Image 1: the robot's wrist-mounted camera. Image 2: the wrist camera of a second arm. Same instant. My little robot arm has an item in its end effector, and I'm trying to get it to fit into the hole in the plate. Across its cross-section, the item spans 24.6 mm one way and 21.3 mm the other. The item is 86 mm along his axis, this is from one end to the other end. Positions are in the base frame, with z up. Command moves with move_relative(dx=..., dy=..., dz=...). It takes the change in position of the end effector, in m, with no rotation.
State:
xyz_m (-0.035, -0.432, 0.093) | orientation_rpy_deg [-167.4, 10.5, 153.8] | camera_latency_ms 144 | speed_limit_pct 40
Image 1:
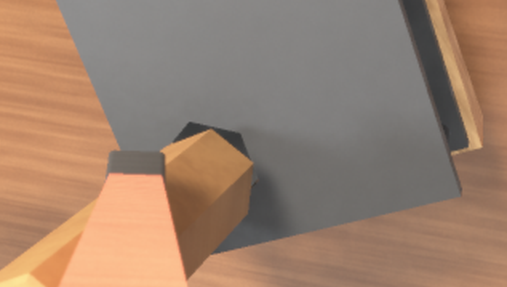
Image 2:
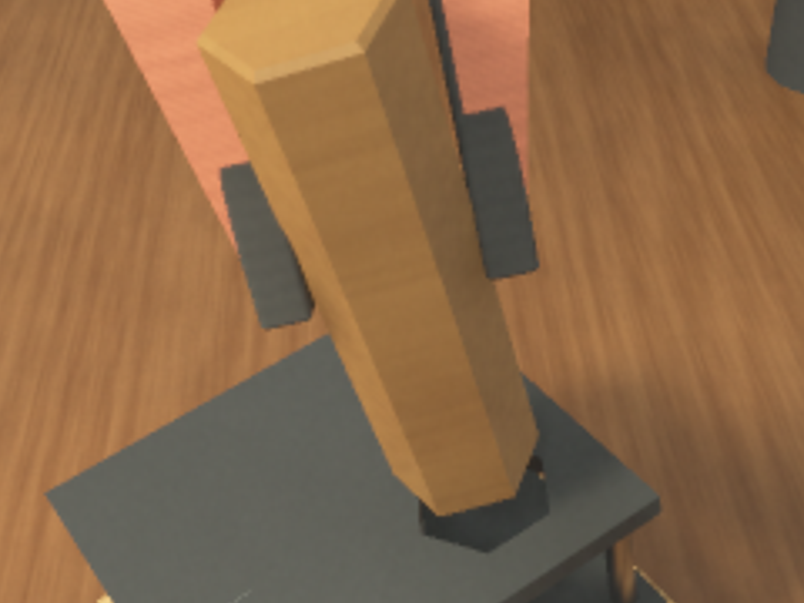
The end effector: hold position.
move_relative(dx=0.000, dy=0.000, dz=0.000)
